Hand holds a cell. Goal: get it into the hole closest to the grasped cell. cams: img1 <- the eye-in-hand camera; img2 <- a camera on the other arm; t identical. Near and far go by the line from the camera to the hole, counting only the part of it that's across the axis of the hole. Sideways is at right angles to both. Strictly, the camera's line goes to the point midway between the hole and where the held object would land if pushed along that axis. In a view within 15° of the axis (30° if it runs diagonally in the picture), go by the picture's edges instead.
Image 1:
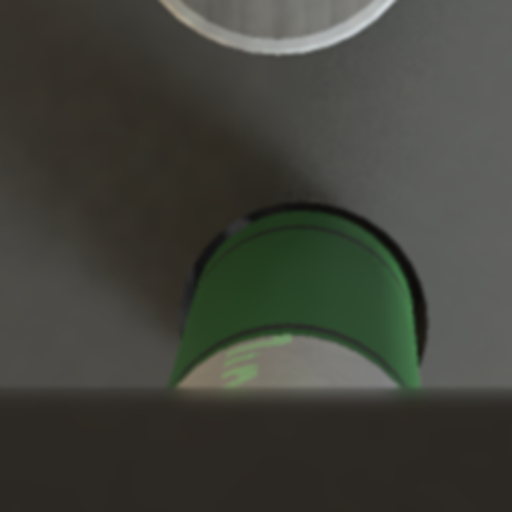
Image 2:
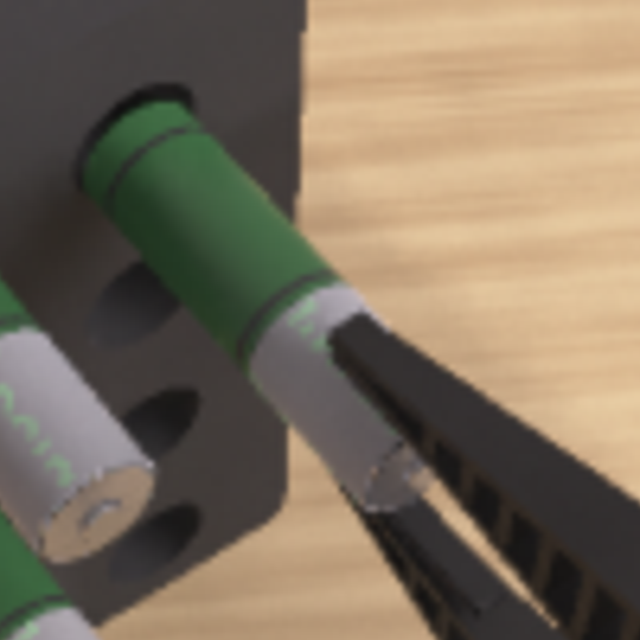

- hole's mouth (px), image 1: [303, 324]
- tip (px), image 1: [302, 317]
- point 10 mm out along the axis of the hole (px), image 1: [298, 365]
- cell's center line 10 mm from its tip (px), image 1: [298, 359]
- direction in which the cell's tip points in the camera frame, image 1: [0.00, -0.23, 0.97]
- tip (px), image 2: [135, 151]
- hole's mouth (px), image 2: [135, 141]
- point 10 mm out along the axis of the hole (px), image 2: [187, 198]
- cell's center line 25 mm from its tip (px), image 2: [270, 300]
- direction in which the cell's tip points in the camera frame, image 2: [-0.58, -0.63, 0.51]
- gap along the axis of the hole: 1.2 mm
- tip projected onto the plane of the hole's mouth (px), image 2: [129, 144]
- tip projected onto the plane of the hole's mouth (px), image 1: [303, 312]
